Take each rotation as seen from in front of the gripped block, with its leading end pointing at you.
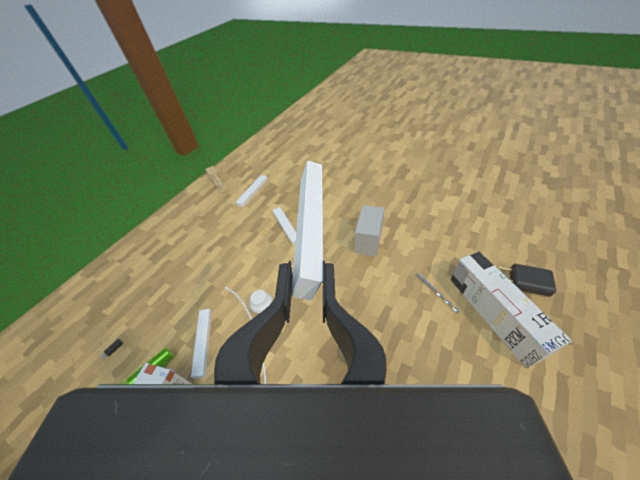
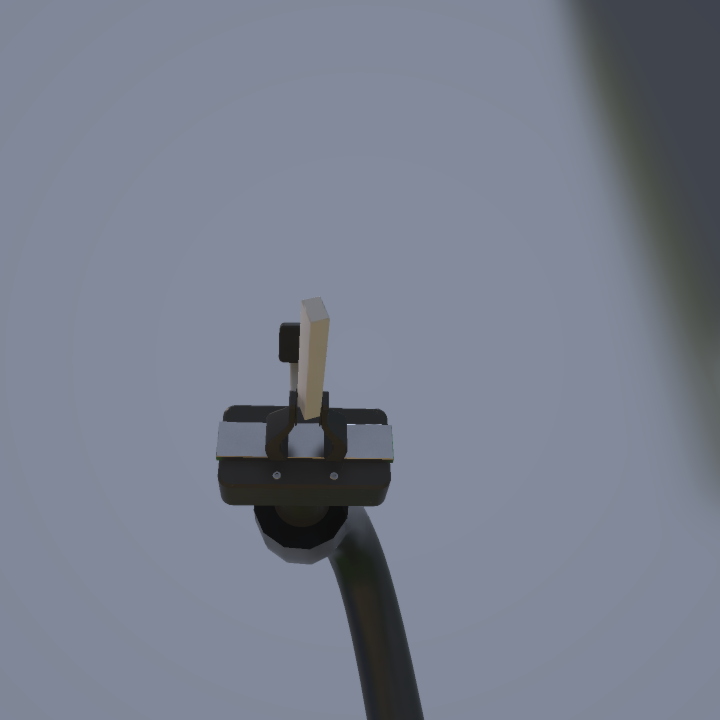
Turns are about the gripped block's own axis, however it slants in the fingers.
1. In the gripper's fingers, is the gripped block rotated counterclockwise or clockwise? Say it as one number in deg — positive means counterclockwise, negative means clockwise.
19
